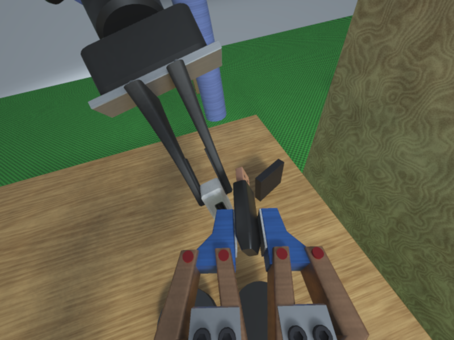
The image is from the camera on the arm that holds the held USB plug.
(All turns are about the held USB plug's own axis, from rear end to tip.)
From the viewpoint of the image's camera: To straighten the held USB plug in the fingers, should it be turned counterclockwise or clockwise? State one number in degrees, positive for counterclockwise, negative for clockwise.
-23

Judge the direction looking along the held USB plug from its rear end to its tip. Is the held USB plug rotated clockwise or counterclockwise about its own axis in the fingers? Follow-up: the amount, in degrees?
counterclockwise, 23°

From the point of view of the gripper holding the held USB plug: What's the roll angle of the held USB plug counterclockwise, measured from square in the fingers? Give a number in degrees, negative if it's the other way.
23

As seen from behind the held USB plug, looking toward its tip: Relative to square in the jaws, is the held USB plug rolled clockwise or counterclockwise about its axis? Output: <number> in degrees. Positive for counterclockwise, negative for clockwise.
23

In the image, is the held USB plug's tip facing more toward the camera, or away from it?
away
